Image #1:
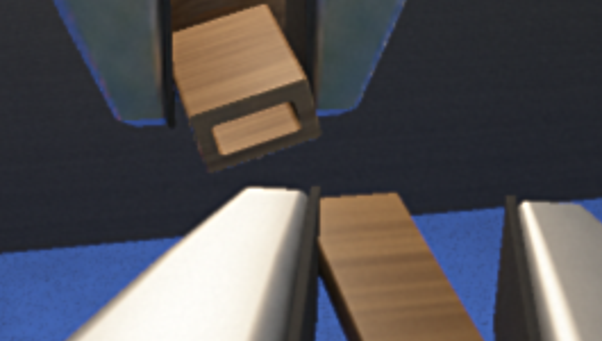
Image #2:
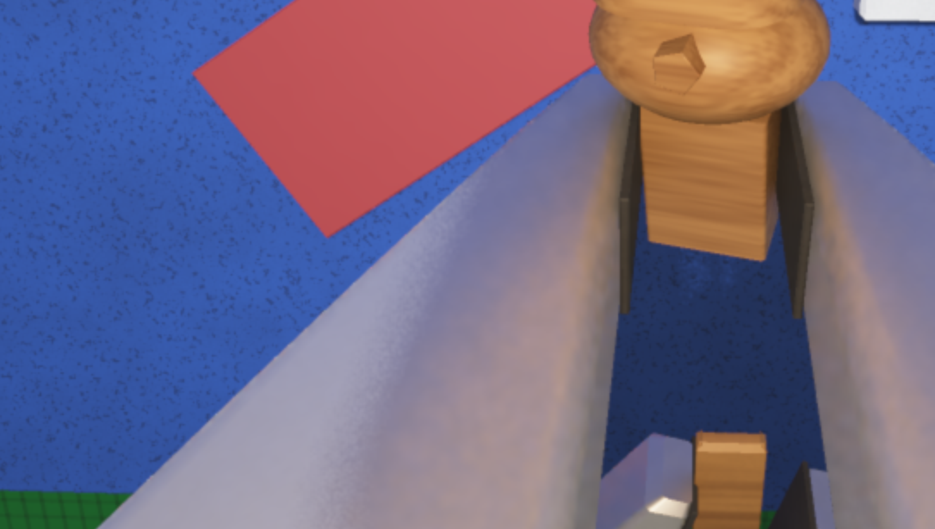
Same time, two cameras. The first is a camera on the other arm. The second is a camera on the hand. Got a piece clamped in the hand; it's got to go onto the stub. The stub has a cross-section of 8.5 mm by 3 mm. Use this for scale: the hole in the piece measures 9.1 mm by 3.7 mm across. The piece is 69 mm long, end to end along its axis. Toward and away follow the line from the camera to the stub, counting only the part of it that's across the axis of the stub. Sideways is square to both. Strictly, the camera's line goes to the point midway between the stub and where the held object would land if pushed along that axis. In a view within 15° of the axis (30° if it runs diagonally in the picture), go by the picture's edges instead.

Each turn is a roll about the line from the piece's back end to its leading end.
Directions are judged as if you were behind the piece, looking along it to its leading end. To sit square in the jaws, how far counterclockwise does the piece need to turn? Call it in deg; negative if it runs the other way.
15
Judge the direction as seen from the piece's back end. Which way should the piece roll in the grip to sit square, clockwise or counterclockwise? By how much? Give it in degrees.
counterclockwise, 15°
